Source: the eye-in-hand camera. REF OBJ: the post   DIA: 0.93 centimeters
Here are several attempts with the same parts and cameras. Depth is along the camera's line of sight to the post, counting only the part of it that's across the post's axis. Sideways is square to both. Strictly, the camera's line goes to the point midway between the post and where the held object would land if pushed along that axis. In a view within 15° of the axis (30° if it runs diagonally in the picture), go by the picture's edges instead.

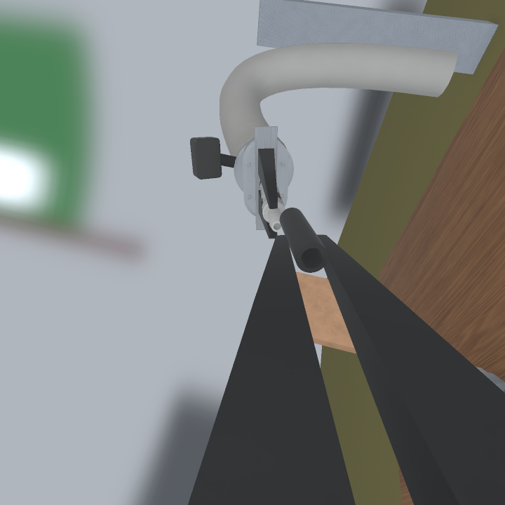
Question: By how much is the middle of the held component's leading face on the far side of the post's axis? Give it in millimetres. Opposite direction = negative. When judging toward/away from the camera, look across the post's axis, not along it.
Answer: -5.9
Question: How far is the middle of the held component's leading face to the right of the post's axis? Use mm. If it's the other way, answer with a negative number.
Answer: +9.5
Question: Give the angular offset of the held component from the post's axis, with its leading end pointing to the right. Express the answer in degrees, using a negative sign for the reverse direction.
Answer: -3
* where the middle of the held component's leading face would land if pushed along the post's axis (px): x=289, y=213
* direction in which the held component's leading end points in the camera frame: [-0.05, -0.42, 0.90]

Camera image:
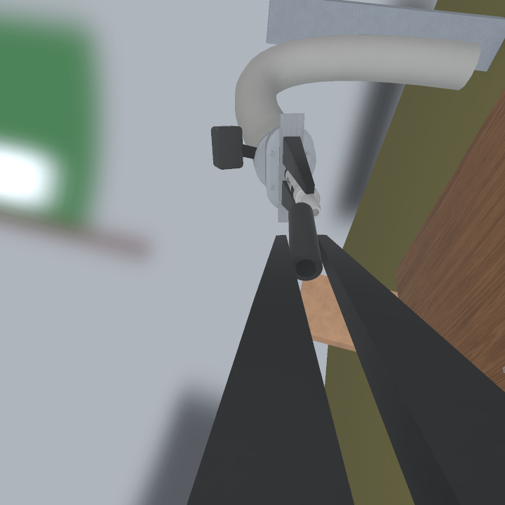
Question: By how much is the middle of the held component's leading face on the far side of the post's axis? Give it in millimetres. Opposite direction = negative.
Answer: -5.0
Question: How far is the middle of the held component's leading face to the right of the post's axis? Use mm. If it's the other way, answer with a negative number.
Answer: -7.6
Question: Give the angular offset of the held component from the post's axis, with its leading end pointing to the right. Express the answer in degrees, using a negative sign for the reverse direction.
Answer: +8
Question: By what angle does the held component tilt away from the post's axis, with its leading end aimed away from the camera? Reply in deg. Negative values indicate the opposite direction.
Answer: -7
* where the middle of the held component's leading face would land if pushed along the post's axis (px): x=299, y=211
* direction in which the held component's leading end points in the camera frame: [0.09, -0.57, 0.82]

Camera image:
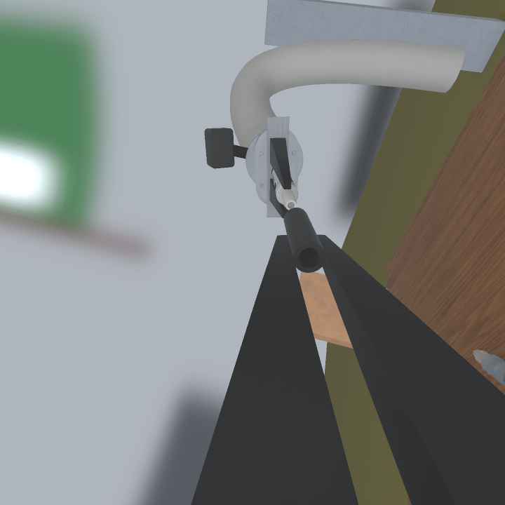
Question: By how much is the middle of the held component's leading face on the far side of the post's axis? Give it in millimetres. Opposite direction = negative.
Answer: 0.0
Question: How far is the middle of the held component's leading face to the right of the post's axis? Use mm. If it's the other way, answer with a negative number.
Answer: 0.0
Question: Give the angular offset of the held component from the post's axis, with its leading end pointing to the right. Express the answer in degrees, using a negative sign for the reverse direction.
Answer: 0
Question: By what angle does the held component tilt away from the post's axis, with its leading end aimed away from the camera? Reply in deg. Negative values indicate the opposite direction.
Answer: 0
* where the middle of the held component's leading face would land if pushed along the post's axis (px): x=291, y=205
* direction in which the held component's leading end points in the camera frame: [0.02, -0.42, 0.91]

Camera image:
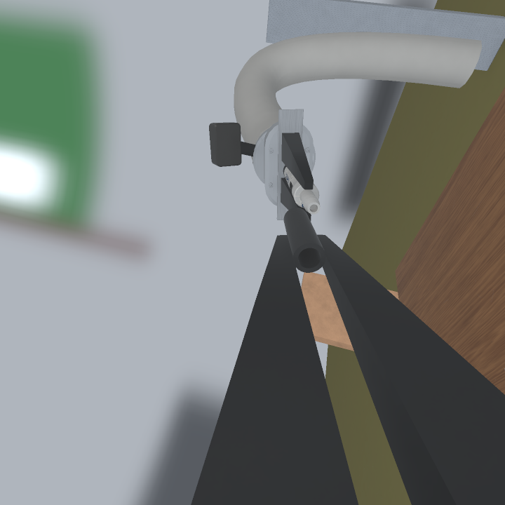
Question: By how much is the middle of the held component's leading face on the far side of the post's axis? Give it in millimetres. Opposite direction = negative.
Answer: +1.2
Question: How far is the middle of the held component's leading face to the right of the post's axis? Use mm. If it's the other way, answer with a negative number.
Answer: -11.9
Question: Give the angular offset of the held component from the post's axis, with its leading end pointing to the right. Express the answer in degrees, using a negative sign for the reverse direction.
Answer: 0
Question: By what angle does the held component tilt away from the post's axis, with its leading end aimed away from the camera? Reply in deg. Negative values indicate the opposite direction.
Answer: 0
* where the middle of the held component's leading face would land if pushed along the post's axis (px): x=295, y=218
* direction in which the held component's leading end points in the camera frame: [0.02, -0.42, 0.91]

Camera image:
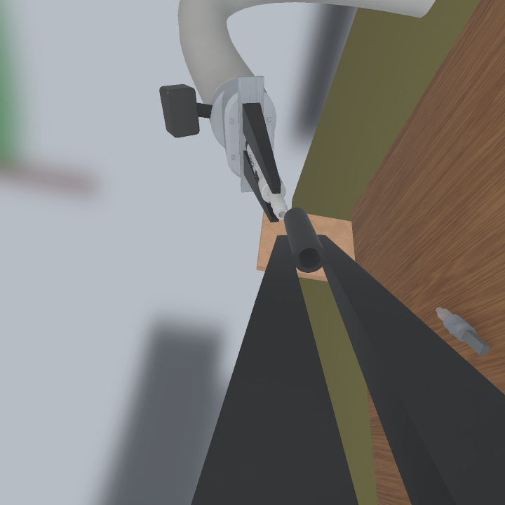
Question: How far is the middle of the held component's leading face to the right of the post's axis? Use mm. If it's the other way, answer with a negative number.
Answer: +6.2
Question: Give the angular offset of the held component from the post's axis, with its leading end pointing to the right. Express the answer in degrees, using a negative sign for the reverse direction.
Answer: +2
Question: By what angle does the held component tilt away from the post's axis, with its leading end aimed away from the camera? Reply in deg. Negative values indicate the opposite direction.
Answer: +16
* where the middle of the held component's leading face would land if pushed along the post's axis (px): x=293, y=213
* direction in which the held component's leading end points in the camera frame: [0.02, -0.42, 0.91]

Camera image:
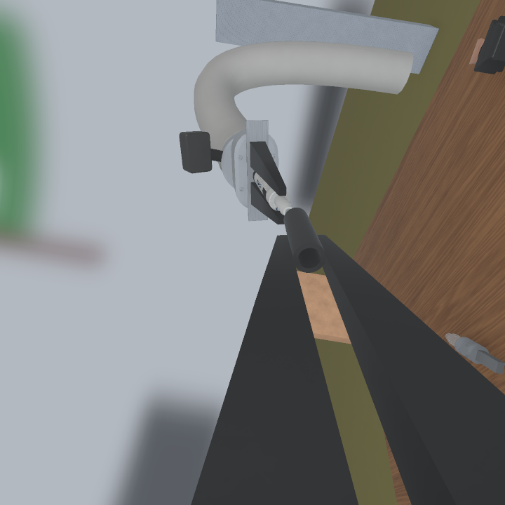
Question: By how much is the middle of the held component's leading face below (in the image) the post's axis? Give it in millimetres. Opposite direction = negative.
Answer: -4.4
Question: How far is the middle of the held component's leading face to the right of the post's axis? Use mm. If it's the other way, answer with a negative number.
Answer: -2.5
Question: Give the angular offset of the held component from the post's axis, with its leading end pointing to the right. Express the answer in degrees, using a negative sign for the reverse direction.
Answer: +8
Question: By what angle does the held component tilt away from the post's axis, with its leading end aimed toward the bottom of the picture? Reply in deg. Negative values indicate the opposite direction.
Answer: 0
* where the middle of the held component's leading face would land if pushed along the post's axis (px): x=285, y=205
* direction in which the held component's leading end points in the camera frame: [0.02, -0.42, 0.91]

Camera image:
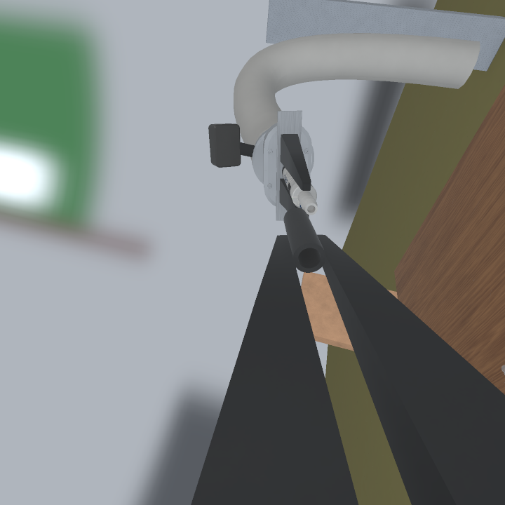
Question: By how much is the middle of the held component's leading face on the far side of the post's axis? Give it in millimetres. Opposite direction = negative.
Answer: +0.7
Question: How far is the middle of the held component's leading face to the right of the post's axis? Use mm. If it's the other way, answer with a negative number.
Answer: -10.5
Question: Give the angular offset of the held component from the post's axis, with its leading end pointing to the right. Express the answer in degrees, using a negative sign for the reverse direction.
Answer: 0
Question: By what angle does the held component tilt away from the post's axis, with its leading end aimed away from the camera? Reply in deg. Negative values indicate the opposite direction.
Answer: 0
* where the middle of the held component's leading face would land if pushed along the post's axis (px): x=295, y=217
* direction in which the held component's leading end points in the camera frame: [0.02, -0.42, 0.91]

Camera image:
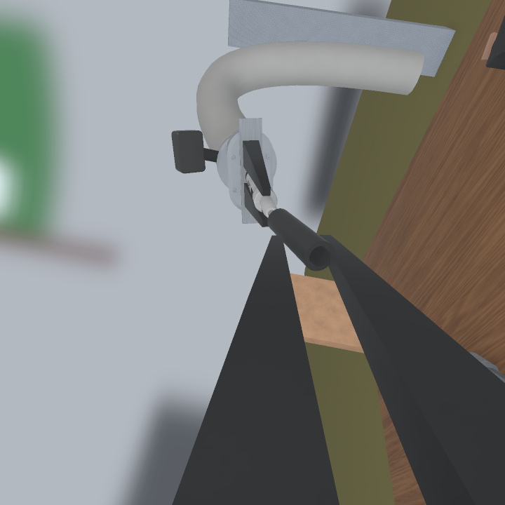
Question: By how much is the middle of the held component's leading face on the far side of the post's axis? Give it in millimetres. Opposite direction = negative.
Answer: +1.2
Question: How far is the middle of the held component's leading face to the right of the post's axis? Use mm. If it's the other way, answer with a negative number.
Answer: +2.1
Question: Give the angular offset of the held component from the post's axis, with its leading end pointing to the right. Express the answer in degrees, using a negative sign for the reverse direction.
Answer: -9
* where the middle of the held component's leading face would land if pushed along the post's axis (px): x=275, y=213
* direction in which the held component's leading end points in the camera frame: [-0.26, -0.40, 0.88]
